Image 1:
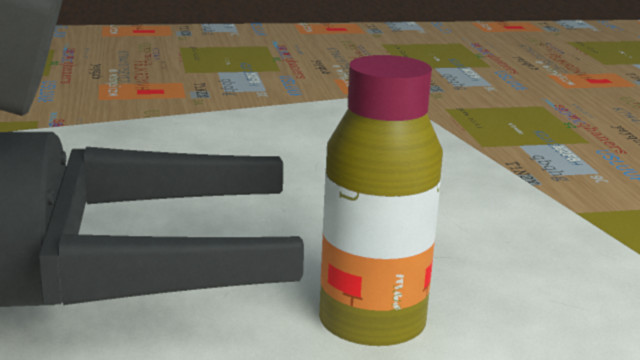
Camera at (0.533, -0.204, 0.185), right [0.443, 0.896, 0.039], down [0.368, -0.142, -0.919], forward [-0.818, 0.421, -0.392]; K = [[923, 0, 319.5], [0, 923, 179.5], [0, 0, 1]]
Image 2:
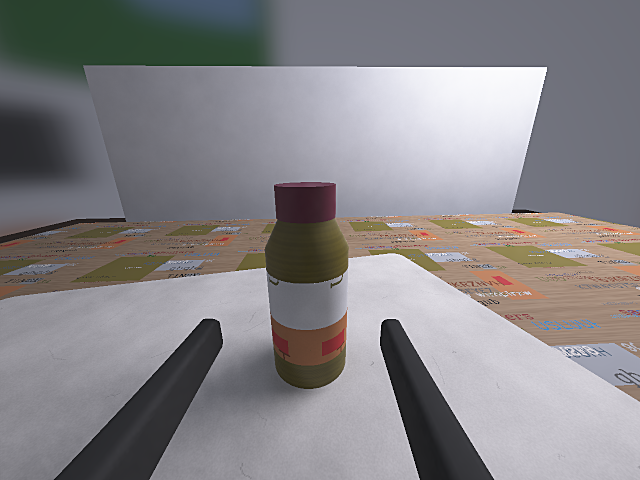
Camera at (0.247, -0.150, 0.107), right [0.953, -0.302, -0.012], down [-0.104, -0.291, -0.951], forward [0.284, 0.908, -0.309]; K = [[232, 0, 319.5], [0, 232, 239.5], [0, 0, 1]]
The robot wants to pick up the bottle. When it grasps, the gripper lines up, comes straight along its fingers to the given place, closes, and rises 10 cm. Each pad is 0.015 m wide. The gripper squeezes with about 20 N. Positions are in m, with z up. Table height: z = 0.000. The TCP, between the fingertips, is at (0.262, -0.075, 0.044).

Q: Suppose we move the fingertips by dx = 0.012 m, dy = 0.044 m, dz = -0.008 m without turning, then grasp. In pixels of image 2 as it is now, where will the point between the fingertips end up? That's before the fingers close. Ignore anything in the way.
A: (304, 290)

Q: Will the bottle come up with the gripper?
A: Yes.

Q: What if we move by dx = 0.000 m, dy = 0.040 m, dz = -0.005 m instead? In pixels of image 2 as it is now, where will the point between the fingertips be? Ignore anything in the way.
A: (284, 292)

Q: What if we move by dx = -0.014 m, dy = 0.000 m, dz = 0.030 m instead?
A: (257, 267)

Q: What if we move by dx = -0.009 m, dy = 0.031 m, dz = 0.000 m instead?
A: (269, 295)

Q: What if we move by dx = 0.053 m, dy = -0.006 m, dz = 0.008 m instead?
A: (425, 299)

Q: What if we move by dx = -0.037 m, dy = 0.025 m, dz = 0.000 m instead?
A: (208, 313)

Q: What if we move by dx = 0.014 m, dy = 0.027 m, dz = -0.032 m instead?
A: (315, 342)

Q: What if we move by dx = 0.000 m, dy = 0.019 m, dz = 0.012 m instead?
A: (290, 283)

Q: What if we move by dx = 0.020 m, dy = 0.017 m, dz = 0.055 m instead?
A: (332, 184)
